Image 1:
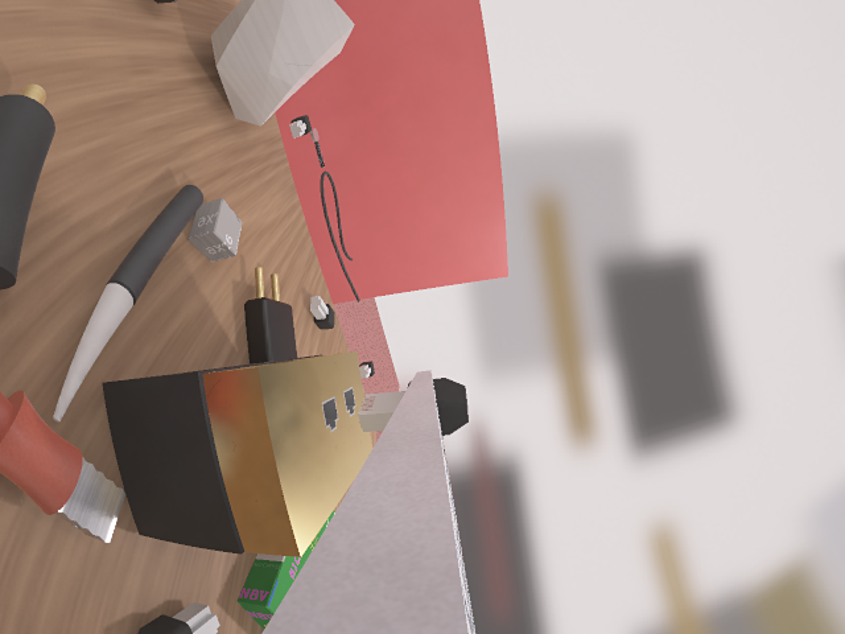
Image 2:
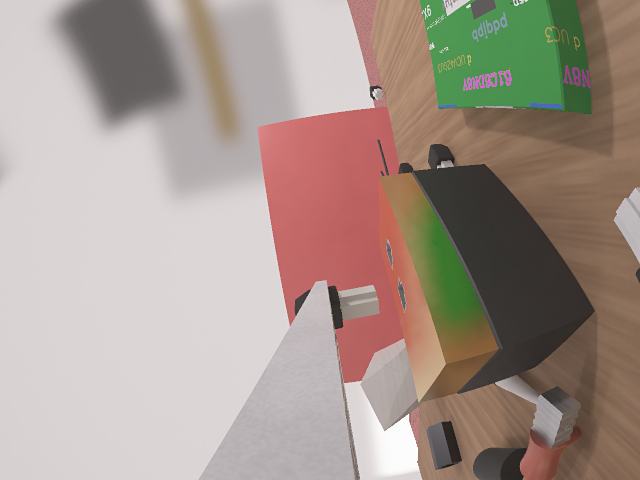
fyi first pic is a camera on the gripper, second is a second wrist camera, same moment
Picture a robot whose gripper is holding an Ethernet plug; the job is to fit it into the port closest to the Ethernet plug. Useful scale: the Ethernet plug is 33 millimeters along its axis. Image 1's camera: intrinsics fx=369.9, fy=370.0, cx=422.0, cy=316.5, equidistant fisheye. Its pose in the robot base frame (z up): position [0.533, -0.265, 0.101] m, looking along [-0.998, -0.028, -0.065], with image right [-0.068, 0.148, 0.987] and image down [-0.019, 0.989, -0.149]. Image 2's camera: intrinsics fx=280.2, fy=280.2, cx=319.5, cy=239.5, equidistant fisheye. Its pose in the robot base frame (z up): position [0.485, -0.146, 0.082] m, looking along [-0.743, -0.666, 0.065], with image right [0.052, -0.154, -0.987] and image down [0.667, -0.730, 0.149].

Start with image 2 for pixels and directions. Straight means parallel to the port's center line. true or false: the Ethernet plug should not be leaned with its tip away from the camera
true
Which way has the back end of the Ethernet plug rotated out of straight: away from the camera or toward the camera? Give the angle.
Toward the camera, 3°
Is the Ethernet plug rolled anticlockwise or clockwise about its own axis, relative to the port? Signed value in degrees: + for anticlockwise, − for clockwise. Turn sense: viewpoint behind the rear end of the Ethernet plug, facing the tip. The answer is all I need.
23
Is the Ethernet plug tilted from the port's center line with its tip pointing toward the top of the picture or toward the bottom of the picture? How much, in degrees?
2° up
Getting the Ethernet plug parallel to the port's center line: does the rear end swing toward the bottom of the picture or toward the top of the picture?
up
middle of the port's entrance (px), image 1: (330, 411)
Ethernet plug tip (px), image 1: (363, 412)
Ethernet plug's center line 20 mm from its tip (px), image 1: (425, 407)
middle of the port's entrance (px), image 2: (401, 295)
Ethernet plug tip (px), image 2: (375, 299)
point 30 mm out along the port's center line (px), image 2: (330, 306)
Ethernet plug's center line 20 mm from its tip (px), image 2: (327, 308)
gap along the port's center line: 11 mm
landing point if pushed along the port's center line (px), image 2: (402, 294)
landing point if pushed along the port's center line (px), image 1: (330, 415)
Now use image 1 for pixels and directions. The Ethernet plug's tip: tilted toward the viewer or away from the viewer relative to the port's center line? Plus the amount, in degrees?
3° away
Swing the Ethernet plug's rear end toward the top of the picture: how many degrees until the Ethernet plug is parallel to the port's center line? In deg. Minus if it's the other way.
2
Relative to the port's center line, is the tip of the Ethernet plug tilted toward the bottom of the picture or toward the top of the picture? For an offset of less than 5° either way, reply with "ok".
ok
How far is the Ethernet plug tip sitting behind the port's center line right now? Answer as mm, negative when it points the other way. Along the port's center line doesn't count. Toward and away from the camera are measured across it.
0
